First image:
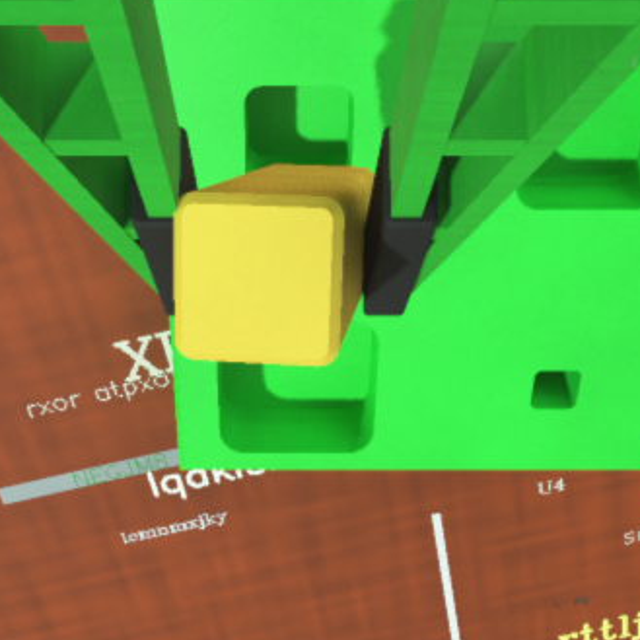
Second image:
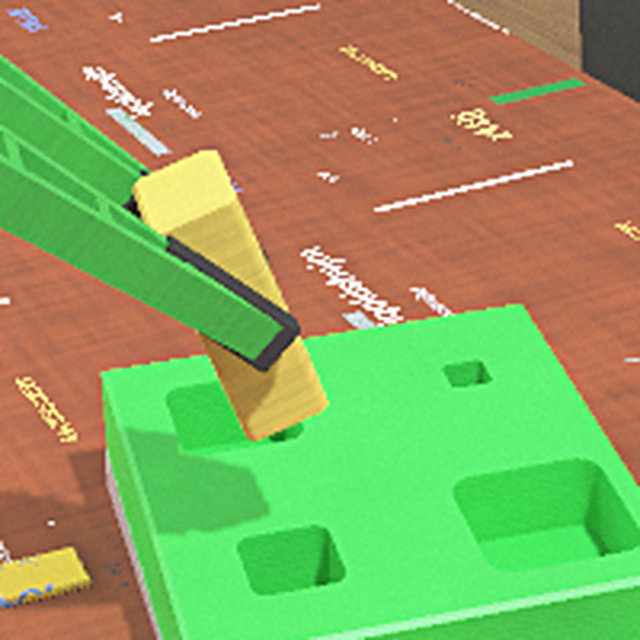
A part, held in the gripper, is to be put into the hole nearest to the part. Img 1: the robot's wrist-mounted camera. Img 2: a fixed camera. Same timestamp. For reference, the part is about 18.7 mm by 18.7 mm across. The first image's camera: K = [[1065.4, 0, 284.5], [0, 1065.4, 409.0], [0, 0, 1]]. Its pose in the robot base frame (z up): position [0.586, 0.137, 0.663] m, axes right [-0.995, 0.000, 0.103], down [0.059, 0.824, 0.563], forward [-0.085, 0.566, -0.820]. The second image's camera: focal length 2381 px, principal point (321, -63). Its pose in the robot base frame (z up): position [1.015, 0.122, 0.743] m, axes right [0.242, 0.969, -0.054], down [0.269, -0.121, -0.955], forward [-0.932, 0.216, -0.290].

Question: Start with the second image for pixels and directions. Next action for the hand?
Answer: Swing the part's back end 16° right and 12° away from the camera, pivoting on its tip. Move the part 2.6 mm toward the camera. Then guide it straight in.
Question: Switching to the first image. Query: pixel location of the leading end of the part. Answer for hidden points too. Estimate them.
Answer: (318, 222)
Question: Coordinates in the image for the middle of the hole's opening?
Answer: (298, 139)
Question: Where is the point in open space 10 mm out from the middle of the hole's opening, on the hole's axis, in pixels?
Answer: (299, 158)
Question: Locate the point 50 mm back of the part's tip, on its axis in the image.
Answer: (273, 264)
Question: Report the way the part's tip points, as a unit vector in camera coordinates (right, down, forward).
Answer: [0.14, -0.27, 0.95]
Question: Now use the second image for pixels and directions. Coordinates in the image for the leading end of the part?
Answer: (280, 400)
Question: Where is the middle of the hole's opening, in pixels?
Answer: (291, 559)
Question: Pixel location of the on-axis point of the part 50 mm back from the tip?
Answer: (203, 236)
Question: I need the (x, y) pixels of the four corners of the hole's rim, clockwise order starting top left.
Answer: (233, 539), (326, 522), (350, 580), (254, 598)
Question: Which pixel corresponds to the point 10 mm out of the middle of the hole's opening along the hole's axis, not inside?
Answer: (289, 522)
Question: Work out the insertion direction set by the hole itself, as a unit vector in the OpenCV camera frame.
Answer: [0.03, 0.92, 0.38]
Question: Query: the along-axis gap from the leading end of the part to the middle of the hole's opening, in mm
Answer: 39.5 mm
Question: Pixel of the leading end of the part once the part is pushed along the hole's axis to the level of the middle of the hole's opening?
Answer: (286, 552)
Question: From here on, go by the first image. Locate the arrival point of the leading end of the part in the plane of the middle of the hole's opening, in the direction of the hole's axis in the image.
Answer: (312, 138)
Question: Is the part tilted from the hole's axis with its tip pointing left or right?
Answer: right
